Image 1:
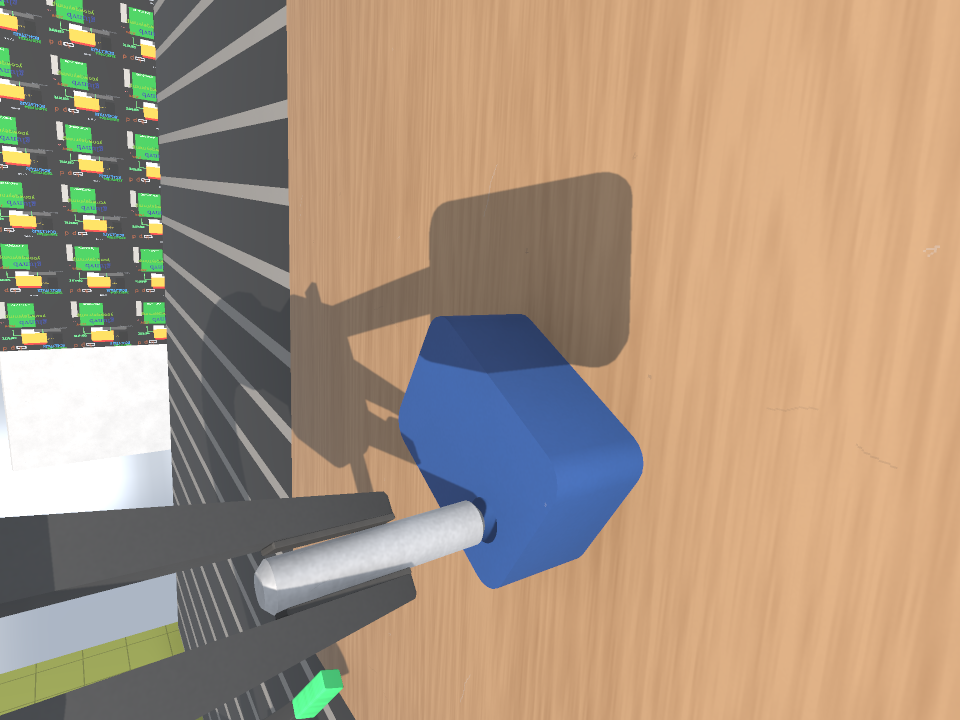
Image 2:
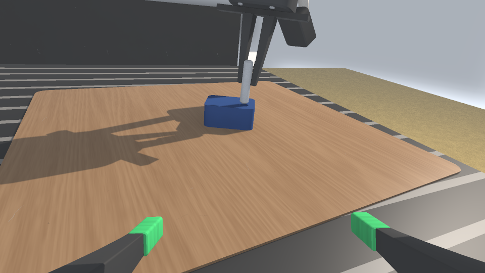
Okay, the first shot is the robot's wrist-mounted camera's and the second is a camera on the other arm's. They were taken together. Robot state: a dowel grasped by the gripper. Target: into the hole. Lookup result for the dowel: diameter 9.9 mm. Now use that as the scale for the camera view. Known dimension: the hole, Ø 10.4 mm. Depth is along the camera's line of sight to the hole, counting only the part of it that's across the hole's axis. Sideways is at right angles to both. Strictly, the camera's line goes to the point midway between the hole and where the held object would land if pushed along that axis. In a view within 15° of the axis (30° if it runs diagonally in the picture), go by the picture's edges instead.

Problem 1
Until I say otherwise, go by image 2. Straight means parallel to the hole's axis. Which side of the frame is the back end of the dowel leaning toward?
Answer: Right
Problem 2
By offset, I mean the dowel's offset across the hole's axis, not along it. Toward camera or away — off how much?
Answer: 0.7 mm away from the camera.
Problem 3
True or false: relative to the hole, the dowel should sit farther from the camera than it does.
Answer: False
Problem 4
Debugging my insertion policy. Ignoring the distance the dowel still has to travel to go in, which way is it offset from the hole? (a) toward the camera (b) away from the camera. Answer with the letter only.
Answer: b
